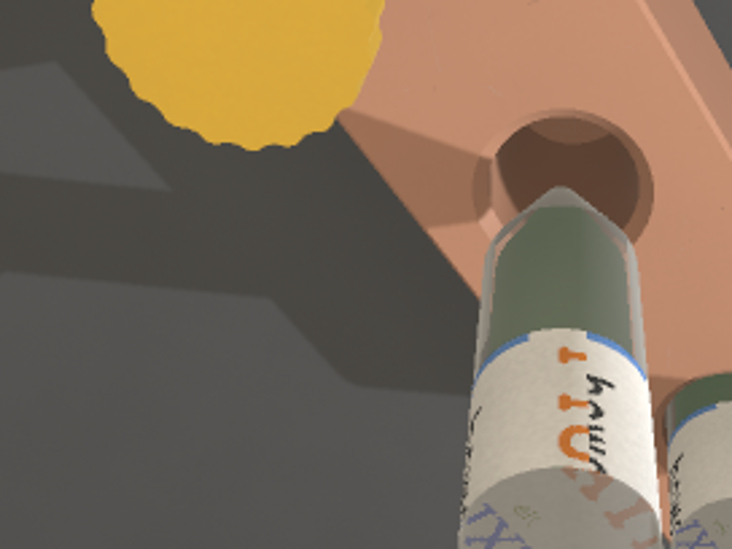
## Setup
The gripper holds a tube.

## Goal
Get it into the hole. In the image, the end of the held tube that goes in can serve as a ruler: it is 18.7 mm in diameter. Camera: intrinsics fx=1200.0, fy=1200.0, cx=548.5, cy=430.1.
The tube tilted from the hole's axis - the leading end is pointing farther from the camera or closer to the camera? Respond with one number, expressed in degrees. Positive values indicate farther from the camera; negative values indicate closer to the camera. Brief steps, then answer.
If it were straight, the tube would be seen about 28° from end-on
It's seen about 30° from end-on
Its tail end leans 30 - 28 = 2° farther from the camera, so its leading end points closer to the camera
Answer: -2
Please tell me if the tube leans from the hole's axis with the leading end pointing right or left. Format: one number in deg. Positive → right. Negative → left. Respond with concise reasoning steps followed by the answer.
Leading end at (560, 202)
50 mm back along its center line: (560, 456)
If it were straight, that would be at (538, 442)
The difference has a component of 23.3 px right
At about 10.05 px/mm, that's 23.3 / 10.05 = 2.3 mm
Its tail end leans asin(2.3 / 50) = 3° that way, so its leading end points left
Answer: -3
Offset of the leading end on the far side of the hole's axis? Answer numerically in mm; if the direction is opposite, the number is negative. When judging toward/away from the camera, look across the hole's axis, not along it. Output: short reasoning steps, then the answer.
Leading end at (560, 202), hole at (562, 195)
Gap along the axis ≈ 1.3 mm
Pushed straight in, it lands at (561, 197)
Its miss has a component of 3.0 px farther from the camera
Scale that way ≈ 6.82 px/mm
Offset = 3.0 / 6.82 = 0.4 mm
Answer: +0.4
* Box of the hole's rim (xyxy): [486, 123, 638, 261]
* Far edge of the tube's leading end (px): (559, 218)
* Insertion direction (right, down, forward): [0.05, -0.62, 0.78]
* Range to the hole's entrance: 16.2 cm
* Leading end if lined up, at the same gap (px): (562, 199)
